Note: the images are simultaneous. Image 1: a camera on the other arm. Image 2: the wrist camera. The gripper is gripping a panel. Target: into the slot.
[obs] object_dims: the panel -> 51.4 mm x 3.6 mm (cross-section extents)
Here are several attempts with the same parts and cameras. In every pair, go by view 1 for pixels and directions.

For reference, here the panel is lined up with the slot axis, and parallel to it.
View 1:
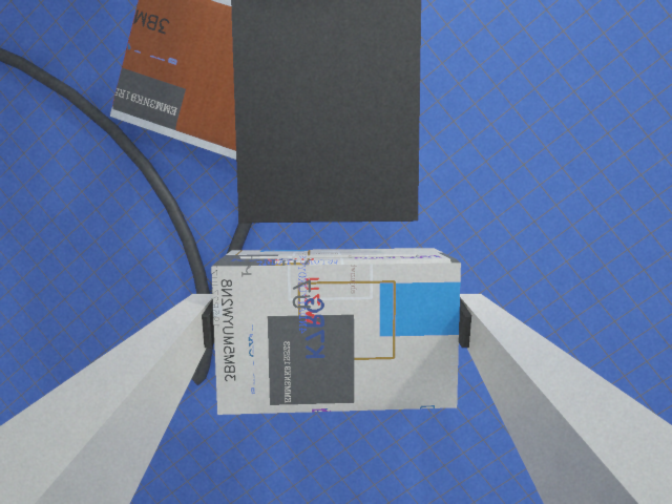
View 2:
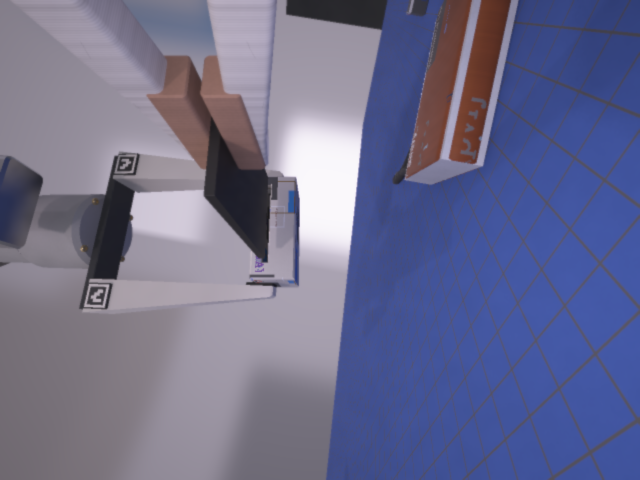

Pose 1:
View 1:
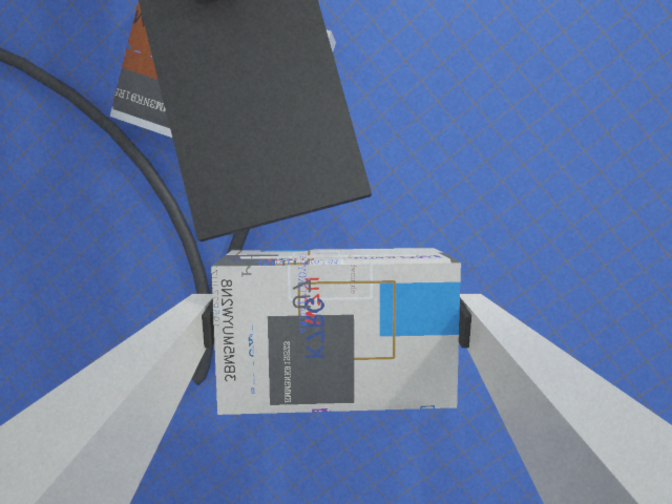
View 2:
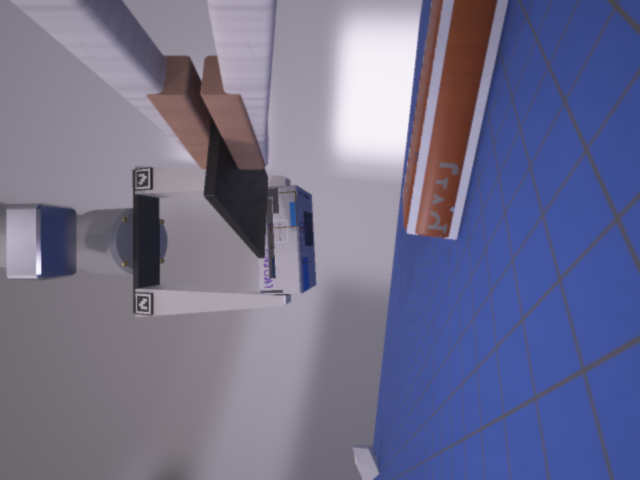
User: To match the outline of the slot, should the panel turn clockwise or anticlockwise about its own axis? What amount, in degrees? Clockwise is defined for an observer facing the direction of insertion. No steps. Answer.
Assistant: anticlockwise, 1°

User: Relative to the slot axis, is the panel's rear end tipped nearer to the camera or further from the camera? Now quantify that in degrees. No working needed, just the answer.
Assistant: further, 13°

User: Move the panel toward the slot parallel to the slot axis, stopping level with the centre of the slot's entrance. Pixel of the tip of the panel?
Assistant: (286, 257)

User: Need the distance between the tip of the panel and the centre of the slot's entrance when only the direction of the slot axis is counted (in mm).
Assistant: 11 mm
